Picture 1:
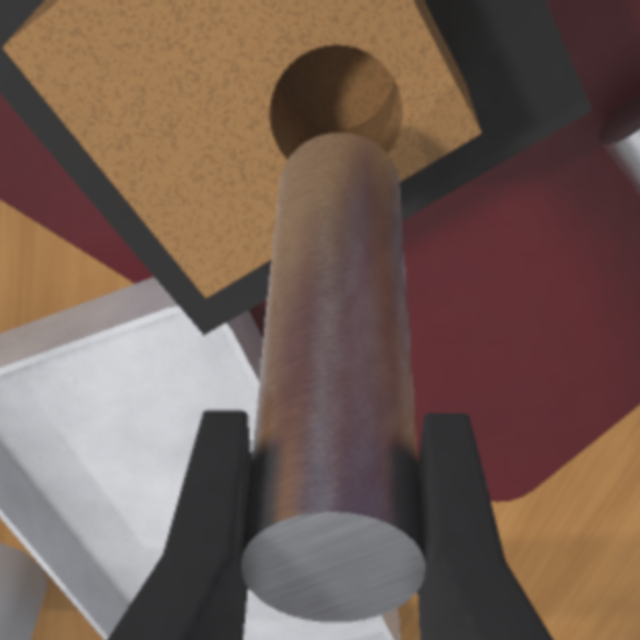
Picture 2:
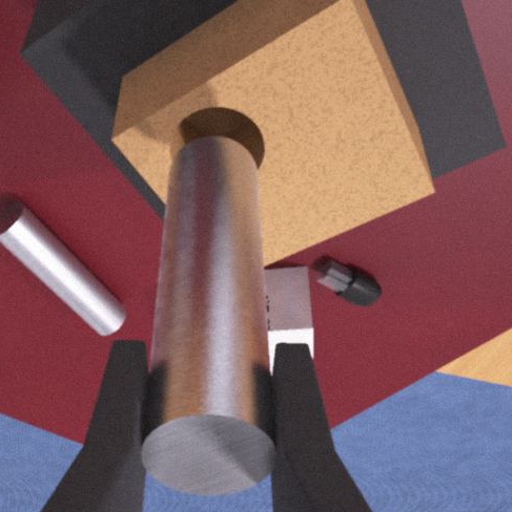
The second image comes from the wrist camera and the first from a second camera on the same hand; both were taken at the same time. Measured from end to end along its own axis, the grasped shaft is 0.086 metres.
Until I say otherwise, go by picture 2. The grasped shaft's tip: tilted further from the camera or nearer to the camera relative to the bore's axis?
Further
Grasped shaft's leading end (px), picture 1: x=339, y=190
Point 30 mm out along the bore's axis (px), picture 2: x=214, y=225
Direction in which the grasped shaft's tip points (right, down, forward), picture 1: [0.03, -0.75, 0.66]
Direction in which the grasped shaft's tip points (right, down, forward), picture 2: [0.03, -0.75, 0.66]

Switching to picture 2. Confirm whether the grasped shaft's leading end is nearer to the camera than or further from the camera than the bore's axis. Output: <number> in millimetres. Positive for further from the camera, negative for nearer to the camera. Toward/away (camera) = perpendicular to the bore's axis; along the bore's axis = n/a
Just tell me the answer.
-6

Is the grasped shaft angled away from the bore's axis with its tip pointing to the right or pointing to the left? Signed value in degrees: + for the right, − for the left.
-1

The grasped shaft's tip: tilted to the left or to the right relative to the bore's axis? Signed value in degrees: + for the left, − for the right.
1
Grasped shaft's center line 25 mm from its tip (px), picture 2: x=212, y=238
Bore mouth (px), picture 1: x=335, y=116
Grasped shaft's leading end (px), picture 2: x=213, y=178
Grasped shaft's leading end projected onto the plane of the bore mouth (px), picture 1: x=339, y=148
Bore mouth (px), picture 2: x=217, y=151
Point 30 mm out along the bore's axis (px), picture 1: x=335, y=179
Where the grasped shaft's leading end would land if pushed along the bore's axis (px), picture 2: x=214, y=130
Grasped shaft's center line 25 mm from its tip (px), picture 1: x=337, y=271
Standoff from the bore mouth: 20 mm

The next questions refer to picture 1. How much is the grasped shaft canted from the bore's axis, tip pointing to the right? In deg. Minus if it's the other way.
1
